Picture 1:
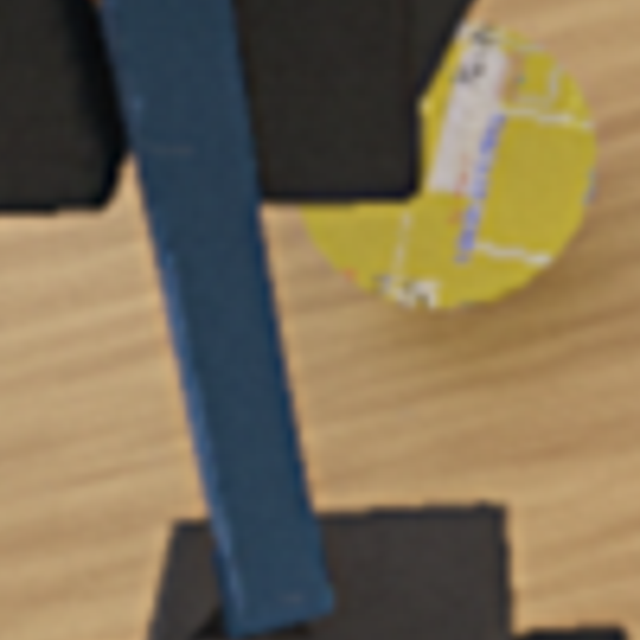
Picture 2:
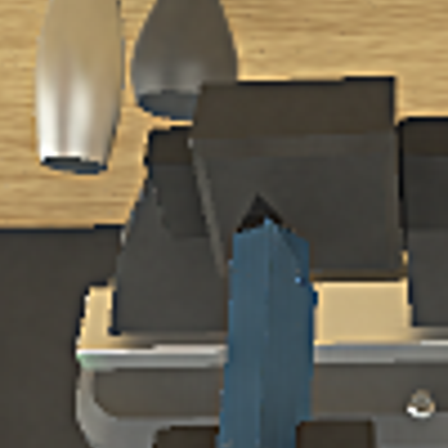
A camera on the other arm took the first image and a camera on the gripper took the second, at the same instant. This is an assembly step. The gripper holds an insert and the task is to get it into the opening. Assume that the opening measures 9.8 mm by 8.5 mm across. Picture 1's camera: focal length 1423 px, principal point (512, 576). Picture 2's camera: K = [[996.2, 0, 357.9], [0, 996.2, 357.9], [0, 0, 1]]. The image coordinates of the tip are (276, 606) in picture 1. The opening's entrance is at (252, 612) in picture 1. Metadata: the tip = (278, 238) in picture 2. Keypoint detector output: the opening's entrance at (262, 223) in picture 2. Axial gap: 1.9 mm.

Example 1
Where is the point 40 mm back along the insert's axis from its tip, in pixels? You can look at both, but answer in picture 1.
(178, 107)

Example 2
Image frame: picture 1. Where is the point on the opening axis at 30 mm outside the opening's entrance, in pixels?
(167, 273)

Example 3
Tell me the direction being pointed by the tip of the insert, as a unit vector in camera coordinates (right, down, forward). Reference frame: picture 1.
[0.02, 0.71, 0.70]

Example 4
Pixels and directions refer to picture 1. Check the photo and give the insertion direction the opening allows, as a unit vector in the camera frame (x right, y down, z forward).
[0.05, 0.73, 0.69]

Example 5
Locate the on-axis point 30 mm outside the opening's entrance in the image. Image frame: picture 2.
(242, 378)

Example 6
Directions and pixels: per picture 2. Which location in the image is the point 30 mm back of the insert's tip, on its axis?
(268, 400)

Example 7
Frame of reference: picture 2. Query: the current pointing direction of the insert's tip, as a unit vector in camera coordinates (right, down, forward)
[-0.01, -0.76, 0.65]

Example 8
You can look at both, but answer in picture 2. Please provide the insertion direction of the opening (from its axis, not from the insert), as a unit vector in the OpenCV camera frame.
[0.02, -0.74, 0.67]

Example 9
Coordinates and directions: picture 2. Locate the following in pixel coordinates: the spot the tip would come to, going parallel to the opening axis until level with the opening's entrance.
(279, 230)

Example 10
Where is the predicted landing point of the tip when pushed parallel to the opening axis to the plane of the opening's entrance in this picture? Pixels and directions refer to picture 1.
(280, 623)

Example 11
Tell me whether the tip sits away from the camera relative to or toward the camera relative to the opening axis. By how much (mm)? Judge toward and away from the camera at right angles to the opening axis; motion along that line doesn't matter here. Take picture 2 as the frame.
away, 0.9 mm

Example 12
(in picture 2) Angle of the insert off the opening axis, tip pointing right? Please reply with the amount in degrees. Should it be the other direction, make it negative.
-2

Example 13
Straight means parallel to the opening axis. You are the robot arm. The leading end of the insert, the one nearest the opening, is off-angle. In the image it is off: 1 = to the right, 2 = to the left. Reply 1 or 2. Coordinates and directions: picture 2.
2

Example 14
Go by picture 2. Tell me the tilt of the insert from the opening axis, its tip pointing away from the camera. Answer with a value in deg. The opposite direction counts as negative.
-1

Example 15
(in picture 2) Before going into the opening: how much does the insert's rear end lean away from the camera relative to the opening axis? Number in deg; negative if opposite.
1

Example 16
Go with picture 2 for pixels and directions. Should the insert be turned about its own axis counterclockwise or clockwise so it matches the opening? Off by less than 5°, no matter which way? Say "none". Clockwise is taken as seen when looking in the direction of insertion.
clockwise

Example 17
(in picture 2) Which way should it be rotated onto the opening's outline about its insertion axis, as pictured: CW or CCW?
CW

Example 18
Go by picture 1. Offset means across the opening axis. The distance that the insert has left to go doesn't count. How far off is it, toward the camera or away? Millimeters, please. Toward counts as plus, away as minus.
+1.9 mm

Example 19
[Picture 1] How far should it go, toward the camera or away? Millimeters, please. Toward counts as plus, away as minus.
-1.9 mm
